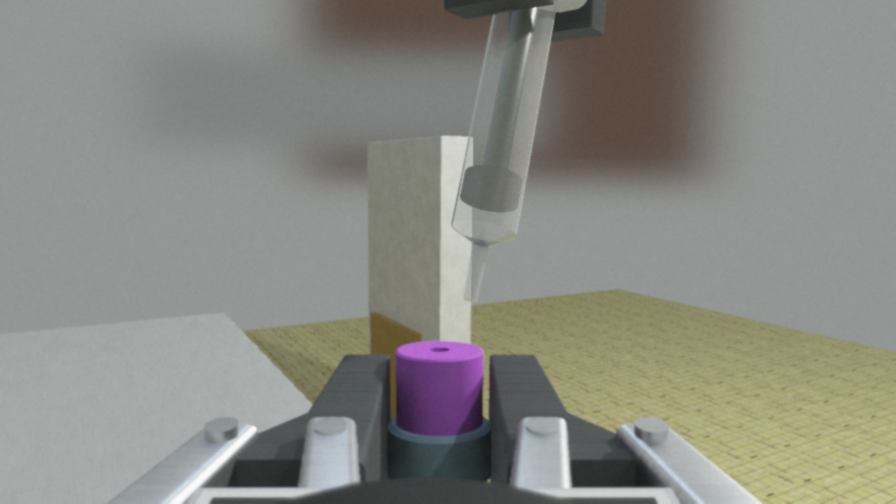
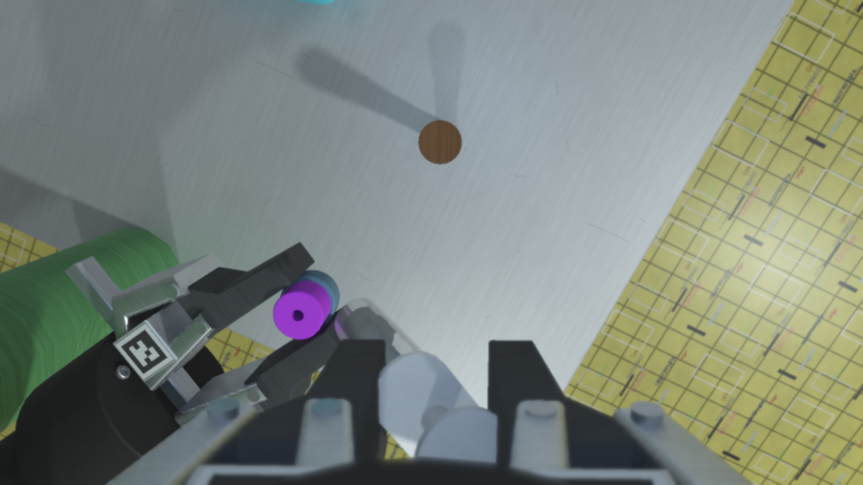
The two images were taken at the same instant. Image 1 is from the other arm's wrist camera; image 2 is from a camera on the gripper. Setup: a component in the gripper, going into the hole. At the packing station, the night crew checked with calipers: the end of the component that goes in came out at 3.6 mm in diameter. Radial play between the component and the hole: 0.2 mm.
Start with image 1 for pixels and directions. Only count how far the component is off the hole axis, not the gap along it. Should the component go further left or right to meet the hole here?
left
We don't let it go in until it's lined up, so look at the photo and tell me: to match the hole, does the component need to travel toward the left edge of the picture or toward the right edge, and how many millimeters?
Toward the left edge, 6.0 mm
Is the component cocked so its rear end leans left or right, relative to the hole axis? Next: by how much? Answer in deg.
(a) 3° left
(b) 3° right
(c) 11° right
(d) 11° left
c
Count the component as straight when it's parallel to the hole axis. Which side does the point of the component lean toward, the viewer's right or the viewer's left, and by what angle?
The viewer's left, 11°
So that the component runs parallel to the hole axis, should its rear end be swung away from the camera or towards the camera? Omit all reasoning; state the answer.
towards
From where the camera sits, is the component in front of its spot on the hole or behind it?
behind
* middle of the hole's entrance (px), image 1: [439, 349]
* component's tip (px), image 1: [470, 300]
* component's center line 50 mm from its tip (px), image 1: [510, 89]
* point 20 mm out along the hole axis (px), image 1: [439, 241]
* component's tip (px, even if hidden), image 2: [348, 308]
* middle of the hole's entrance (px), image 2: [297, 315]
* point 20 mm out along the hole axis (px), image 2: [281, 336]
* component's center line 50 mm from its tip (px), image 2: [392, 364]
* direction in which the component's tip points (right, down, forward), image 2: [-0.33, -0.16, 0.93]
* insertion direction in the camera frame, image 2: [0.03, -0.19, 0.98]
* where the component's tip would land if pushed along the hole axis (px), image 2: [352, 301]
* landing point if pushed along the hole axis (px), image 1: [470, 331]
